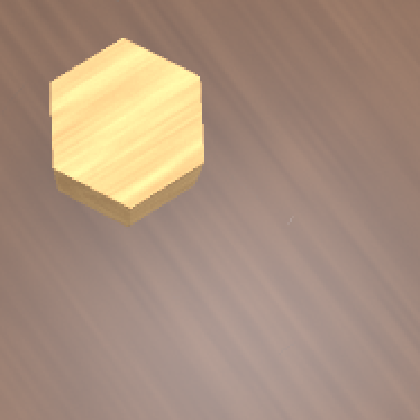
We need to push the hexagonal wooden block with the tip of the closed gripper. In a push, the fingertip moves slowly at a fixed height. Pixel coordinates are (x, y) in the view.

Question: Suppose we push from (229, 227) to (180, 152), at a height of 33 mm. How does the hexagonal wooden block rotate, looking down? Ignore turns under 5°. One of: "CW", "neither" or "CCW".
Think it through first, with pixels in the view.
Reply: In the view, it goes mostly up.
The center of mass is at (125, 136). Projected to the push's height, it's at (126, 128).
The push's line passes right of the center of mass.
Pushing up, right of the center of mass, turns it counterclockwise.
Answer: CCW
